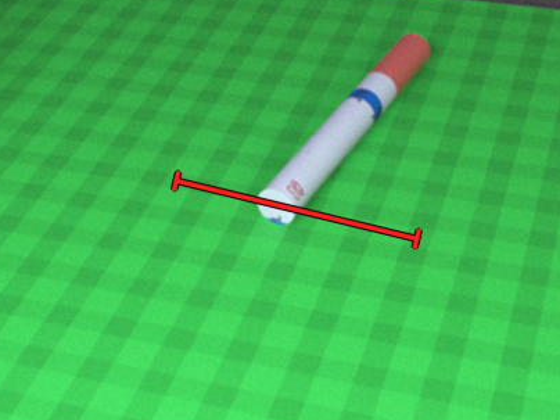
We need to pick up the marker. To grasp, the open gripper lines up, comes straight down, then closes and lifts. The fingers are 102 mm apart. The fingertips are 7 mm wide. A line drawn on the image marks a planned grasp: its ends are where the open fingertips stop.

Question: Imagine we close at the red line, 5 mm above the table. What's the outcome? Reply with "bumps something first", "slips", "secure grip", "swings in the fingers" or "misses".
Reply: secure grip
